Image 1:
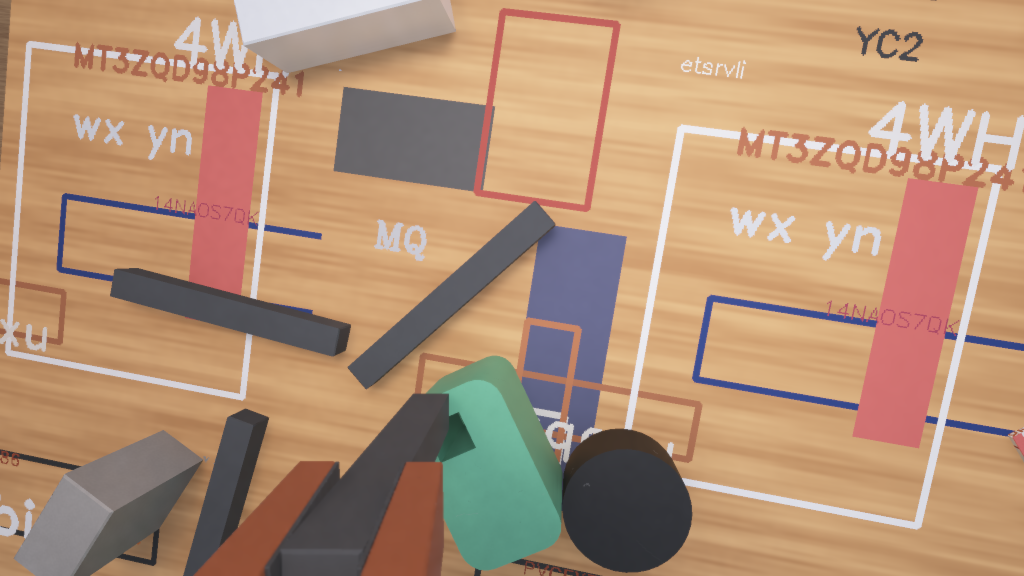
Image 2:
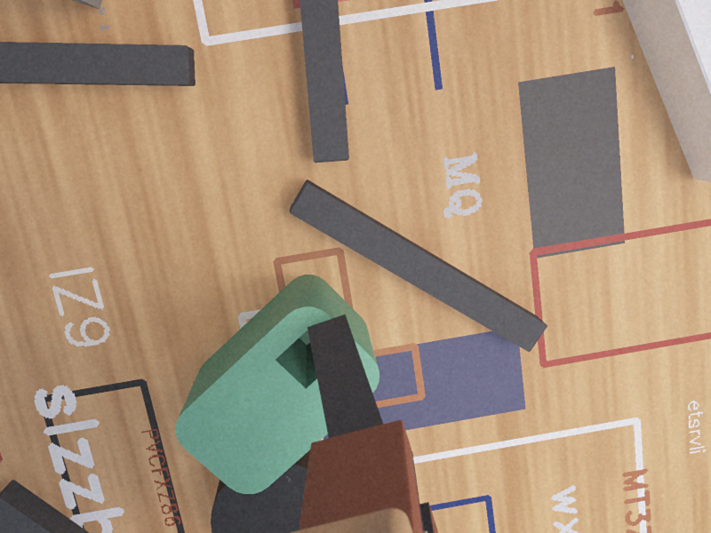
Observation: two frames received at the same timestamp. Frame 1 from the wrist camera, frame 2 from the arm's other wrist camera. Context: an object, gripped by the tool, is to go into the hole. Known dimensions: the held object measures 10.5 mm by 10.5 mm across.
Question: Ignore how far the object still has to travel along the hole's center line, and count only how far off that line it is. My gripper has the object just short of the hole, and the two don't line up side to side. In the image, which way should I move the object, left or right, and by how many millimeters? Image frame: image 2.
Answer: Left, 7.1 mm
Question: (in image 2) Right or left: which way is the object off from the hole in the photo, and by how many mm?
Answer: Right, 7.1 mm
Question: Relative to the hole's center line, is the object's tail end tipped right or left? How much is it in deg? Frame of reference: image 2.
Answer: right, 4 degrees
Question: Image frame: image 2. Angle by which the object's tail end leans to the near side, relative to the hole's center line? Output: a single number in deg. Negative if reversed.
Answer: -5
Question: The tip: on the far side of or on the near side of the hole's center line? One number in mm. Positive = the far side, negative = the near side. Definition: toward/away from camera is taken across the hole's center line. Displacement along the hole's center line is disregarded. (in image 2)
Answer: -7.2
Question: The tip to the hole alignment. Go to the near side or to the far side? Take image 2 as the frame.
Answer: far side
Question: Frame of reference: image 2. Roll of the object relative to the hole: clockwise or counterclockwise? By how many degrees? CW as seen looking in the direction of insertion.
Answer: clockwise, 26 degrees
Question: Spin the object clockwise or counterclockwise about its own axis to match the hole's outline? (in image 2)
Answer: counterclockwise
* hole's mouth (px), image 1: (449, 437)
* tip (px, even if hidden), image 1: (431, 410)
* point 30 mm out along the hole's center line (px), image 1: (422, 481)
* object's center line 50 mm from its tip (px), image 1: (392, 474)
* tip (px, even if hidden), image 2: (332, 337)
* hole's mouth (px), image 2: (306, 359)
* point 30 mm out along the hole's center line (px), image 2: (305, 408)
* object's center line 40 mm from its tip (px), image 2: (353, 415)
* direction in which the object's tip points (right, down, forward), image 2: [-0.15, -0.31, 0.94]
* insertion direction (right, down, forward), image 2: [-0.07, -0.23, 0.97]
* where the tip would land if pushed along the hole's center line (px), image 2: (331, 333)
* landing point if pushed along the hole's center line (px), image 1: (433, 408)
